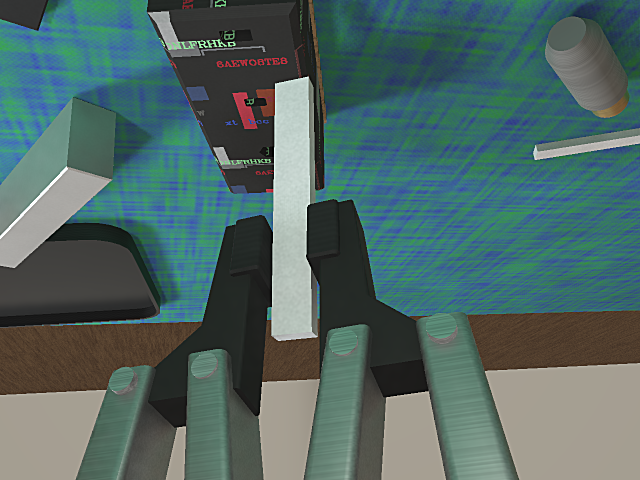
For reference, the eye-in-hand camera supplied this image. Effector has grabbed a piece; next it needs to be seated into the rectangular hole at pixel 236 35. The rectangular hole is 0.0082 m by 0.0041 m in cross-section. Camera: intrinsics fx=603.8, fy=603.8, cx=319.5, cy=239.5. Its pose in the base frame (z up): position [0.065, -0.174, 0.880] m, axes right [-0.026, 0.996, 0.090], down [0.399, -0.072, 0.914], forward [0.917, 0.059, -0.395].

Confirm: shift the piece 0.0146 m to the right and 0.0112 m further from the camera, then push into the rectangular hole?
Not yet. That move goes the wrong way. Twist the piece 12° clockwise, as seen from its rear end. Move the piece 0.0146 m to the left and 0.0112 m further from the camera. Then push it straight in.

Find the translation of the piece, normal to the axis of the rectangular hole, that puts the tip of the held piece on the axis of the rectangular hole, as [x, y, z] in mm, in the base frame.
[9.9, -15.4, -1.4]

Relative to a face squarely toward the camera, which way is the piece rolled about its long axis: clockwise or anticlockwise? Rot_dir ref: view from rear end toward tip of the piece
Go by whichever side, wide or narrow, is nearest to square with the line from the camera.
Anticlockwise

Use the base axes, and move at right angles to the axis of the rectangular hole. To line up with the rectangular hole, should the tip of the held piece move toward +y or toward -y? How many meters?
-y, 0.0154 m

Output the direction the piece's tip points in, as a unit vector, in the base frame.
[0.02, 0.07, -1.00]
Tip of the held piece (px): (294, 85)
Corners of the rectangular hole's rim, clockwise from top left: (218, 31), (250, 29), (253, 40), (222, 42)
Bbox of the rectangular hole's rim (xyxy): [218, 29, 253, 42]
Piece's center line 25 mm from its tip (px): (294, 180)
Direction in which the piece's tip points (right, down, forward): [-0.02, -0.91, 0.42]
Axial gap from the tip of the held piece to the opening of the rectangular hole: 0.0228 m
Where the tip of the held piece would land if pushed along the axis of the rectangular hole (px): (295, 8)
